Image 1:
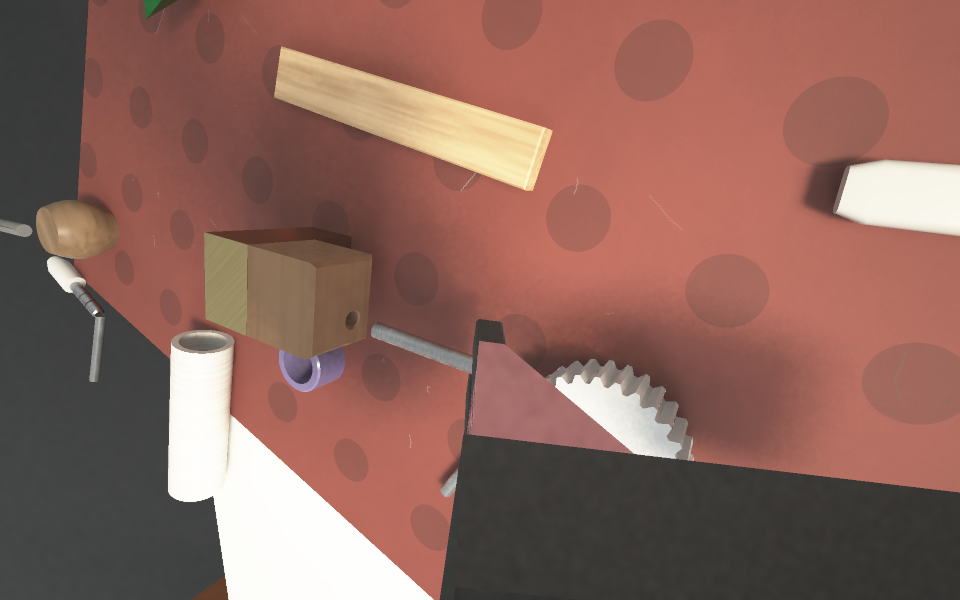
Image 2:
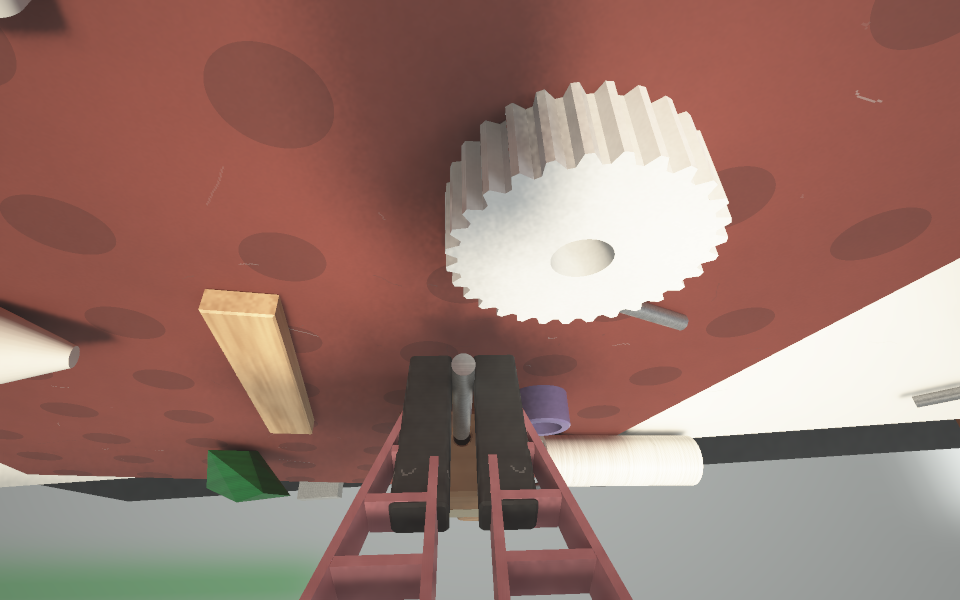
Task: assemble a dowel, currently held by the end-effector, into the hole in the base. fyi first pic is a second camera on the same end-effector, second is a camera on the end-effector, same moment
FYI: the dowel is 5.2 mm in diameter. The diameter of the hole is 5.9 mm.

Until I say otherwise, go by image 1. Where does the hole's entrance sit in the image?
(352, 319)
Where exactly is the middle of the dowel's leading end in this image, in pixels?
(376, 329)
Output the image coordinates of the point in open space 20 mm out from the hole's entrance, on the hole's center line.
(400, 336)
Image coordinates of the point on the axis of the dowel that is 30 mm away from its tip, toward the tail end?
(454, 358)
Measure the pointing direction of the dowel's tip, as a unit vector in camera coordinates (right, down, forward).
[-0.87, -0.26, 0.42]
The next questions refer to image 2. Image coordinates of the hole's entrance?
(461, 436)
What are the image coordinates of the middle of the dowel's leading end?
(461, 431)
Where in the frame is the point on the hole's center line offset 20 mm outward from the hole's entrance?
(461, 417)
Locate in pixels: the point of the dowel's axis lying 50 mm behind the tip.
(463, 367)
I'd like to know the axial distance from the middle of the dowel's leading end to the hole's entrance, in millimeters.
12 mm
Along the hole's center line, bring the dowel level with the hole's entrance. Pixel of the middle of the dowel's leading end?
(461, 441)
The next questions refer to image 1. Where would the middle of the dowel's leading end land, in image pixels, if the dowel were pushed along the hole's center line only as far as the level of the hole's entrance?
(349, 320)
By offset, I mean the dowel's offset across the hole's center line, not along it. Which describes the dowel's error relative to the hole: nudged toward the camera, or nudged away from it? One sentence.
It's nudged toward the camera.
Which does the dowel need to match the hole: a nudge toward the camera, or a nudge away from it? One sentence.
It needs a nudge away from the camera.
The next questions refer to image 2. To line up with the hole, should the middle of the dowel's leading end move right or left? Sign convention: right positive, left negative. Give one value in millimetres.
0
